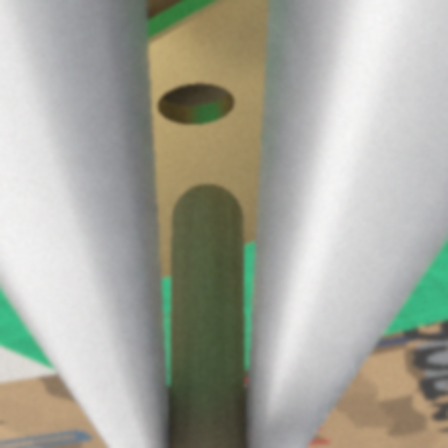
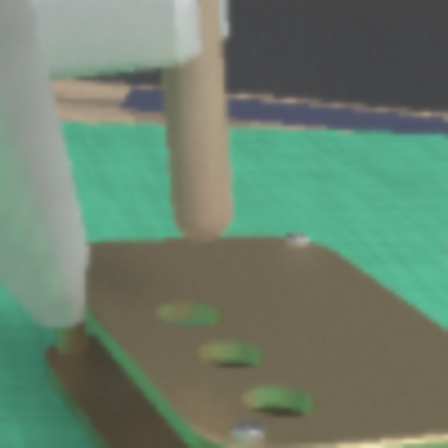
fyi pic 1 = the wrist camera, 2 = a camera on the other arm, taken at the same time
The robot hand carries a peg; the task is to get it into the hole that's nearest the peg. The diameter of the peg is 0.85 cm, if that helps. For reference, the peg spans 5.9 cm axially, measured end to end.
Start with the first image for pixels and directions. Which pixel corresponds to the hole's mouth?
(196, 104)

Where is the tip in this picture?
(207, 190)

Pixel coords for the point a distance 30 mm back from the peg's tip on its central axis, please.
(207, 419)

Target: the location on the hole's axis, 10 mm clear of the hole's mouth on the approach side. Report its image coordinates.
(201, 179)

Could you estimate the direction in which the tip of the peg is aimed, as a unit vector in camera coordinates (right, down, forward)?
[0.00, -0.91, 0.41]

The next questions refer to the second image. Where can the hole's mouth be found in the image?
(189, 313)

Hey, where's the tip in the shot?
(204, 240)

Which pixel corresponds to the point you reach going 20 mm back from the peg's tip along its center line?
(194, 100)

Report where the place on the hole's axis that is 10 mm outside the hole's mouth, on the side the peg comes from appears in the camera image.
(195, 246)

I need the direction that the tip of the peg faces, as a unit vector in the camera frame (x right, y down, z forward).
[0.05, 0.94, 0.33]

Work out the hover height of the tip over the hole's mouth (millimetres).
11.0 mm

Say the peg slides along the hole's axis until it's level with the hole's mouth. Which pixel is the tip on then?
(198, 313)

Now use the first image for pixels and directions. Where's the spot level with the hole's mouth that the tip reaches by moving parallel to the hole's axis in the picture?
(201, 109)

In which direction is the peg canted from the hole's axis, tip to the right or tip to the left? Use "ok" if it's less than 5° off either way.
ok

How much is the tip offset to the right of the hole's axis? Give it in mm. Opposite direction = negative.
0.6

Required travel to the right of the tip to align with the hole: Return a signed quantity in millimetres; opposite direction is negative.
-0.6

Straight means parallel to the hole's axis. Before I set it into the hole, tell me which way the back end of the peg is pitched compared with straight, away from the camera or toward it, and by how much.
Toward the camera by 8°
